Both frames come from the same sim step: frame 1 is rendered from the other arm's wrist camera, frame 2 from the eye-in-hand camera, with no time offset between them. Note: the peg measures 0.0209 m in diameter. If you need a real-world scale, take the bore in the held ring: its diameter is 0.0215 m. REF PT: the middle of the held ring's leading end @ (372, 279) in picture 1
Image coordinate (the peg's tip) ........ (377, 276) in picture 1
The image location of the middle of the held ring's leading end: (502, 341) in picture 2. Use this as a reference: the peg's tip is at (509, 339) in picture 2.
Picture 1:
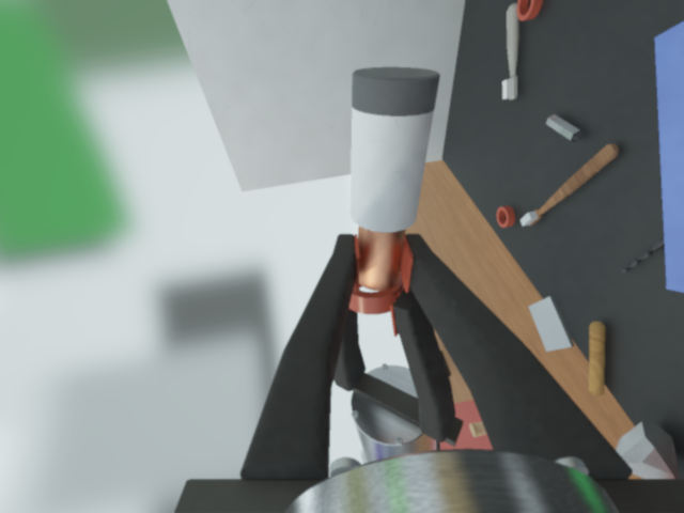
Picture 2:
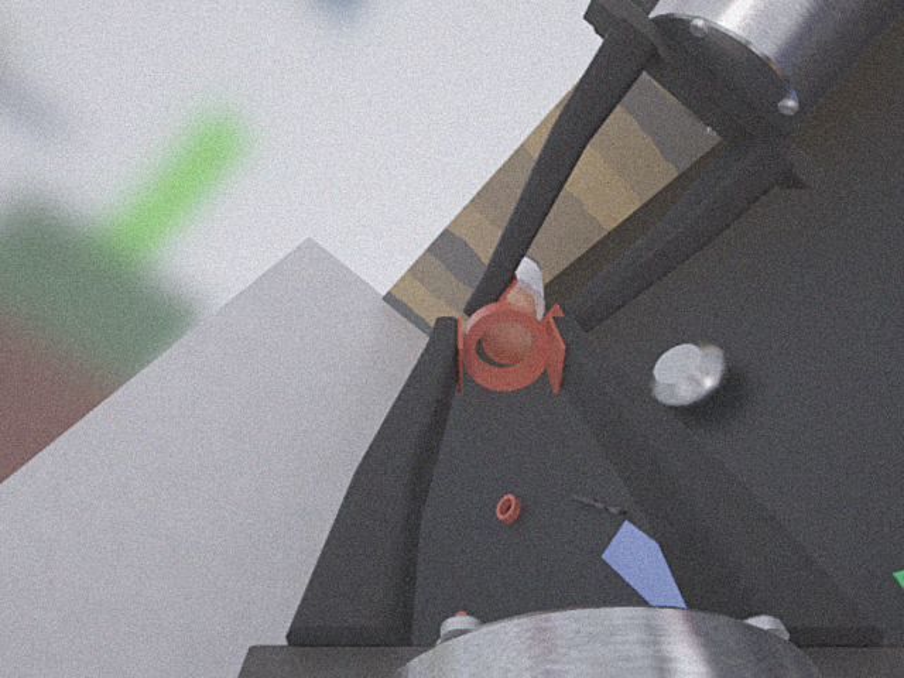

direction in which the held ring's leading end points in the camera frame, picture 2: [0.01, -0.34, 0.94]
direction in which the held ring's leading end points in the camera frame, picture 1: [-0.09, -0.88, -0.47]
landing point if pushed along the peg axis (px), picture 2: (503, 338)
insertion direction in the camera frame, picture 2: [0.17, -0.40, 0.90]
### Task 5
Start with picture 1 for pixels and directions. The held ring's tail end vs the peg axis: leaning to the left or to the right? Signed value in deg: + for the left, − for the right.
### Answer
-7
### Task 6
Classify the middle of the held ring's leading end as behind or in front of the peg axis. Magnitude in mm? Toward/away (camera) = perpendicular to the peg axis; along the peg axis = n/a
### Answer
0.7 mm behind
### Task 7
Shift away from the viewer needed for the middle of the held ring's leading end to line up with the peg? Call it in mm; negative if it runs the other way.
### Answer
-0.7
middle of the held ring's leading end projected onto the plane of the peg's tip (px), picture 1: (373, 275)
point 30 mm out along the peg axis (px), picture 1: (373, 317)
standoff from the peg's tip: 2.9 mm
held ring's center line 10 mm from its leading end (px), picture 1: (373, 296)
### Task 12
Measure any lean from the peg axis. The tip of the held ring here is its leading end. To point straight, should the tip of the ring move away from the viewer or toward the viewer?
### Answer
toward
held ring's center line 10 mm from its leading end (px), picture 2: (505, 351)
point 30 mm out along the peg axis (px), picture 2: (504, 378)
